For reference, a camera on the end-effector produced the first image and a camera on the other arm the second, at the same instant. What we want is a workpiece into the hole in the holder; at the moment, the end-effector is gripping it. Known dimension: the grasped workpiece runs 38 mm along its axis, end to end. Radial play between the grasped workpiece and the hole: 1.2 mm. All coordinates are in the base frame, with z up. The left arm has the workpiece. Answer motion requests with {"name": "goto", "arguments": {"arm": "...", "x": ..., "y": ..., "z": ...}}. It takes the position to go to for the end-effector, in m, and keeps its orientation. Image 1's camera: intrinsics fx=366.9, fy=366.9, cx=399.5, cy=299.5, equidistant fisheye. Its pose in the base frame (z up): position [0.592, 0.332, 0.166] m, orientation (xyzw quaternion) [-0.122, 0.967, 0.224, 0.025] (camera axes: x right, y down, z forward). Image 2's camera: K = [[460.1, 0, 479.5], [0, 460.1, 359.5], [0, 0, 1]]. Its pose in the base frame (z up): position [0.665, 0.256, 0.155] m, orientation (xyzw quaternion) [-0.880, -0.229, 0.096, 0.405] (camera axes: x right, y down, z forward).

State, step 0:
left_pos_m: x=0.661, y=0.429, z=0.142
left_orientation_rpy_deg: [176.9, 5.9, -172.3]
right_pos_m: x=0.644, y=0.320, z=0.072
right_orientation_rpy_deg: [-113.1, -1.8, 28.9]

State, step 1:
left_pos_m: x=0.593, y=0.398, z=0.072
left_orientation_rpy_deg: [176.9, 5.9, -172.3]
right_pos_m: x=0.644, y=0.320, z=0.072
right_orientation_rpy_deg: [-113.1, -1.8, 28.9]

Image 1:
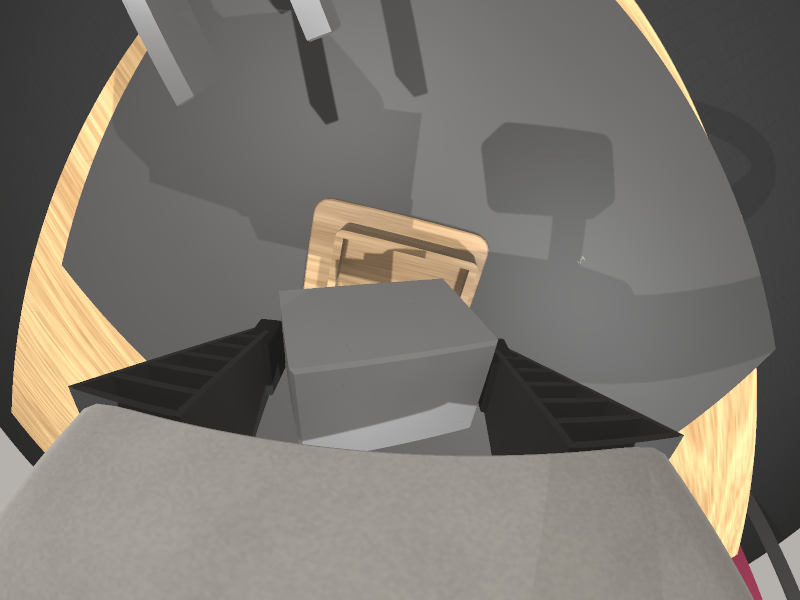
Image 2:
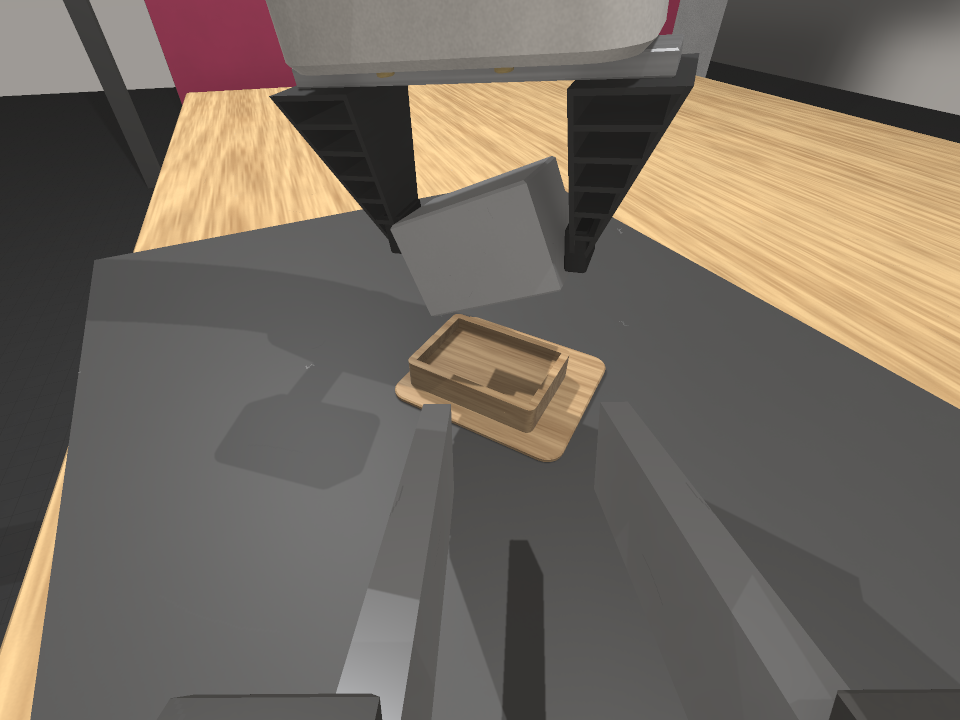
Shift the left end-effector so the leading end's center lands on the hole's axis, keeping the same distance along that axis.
{"name": "goto", "arguments": {"arm": "left", "x": 0.585, "y": 0.402, "z": 0.072}}

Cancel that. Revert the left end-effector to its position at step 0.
{"name": "goto", "arguments": {"arm": "left", "x": 0.661, "y": 0.429, "z": 0.142}}

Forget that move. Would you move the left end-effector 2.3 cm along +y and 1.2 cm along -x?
{"name": "goto", "arguments": {"arm": "left", "x": 0.581, "y": 0.421, "z": 0.072}}

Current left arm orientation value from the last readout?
[176.9, 5.9, -172.3]
